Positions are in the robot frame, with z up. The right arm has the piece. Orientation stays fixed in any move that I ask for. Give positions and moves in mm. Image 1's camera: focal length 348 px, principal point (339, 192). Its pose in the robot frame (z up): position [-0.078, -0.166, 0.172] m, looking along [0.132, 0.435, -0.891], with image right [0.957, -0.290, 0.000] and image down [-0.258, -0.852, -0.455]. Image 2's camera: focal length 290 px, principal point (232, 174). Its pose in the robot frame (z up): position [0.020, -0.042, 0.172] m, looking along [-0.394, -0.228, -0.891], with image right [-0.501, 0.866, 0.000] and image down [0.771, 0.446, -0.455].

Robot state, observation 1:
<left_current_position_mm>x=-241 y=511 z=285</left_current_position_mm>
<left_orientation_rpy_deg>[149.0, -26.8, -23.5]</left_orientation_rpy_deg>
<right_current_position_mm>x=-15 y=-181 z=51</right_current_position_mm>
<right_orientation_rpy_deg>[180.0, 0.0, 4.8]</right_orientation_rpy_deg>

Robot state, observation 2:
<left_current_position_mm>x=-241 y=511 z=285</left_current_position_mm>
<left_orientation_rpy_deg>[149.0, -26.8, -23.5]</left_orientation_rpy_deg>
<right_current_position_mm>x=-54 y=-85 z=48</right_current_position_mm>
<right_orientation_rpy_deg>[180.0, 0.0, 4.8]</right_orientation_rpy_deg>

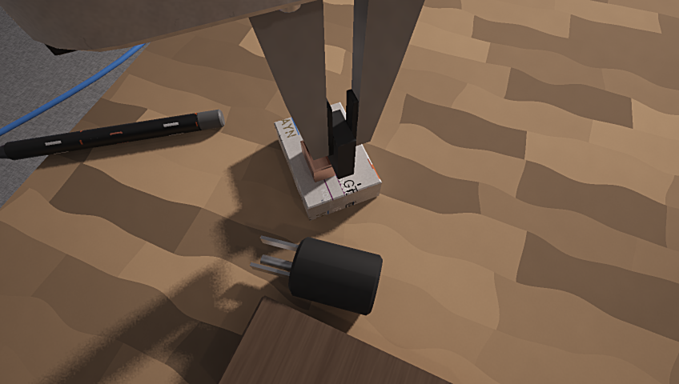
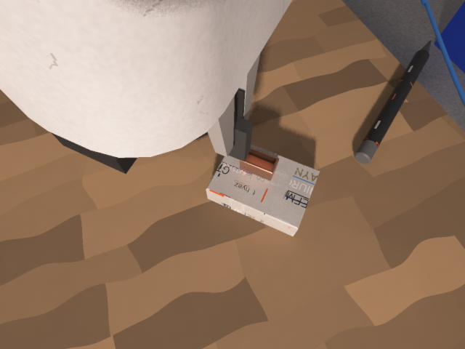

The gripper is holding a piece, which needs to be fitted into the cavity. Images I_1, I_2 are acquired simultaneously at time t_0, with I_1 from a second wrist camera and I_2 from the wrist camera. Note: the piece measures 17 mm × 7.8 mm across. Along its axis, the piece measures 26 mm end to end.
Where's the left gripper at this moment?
x=-241 y=511 z=285
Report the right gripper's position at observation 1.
x=-15 y=-181 z=51
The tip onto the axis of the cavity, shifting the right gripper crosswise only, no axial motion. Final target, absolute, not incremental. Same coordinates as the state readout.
x=-61 y=-71 z=48
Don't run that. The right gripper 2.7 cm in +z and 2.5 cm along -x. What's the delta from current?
x=-25 y=0 z=27
